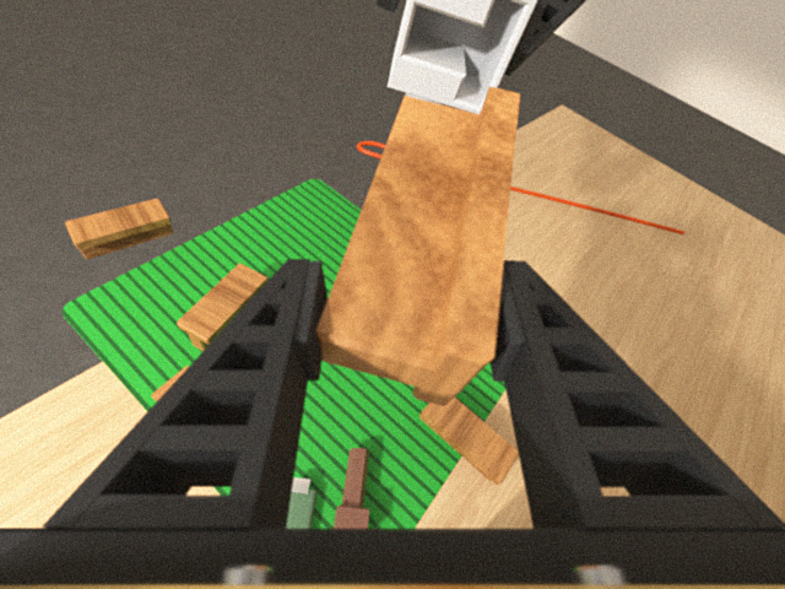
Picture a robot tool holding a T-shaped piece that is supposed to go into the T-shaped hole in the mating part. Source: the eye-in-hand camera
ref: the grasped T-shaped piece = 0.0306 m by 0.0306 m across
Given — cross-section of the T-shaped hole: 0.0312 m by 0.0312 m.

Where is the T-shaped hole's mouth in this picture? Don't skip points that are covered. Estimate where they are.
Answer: (456, 47)
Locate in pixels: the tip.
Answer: (450, 127)
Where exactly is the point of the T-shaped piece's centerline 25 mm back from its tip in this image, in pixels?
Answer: (437, 182)
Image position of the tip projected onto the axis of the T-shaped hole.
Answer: (458, 85)
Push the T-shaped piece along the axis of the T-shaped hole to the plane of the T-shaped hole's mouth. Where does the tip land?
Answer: (449, 86)
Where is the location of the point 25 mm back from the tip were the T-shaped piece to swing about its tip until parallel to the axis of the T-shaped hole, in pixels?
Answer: (452, 176)
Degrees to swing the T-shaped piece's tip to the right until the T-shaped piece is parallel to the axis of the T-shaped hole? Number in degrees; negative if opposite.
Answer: -9
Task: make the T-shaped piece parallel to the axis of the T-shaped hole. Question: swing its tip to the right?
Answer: no
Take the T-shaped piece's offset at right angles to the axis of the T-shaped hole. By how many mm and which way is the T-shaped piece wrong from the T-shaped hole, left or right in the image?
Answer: 2.6 mm left
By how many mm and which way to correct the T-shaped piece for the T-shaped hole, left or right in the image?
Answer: 2.6 mm right
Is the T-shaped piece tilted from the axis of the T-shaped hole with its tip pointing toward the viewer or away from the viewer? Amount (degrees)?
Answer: 4 deg toward
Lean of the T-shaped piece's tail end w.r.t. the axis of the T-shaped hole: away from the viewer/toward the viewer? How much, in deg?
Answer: 4 deg away
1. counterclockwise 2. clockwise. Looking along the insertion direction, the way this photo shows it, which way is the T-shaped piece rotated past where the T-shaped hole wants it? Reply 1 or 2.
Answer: 1
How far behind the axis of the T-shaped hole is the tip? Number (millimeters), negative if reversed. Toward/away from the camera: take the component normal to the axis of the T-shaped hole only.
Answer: 11.8
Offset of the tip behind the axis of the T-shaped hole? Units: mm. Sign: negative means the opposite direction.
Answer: 11.8
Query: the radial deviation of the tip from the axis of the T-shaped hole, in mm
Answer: 12.1
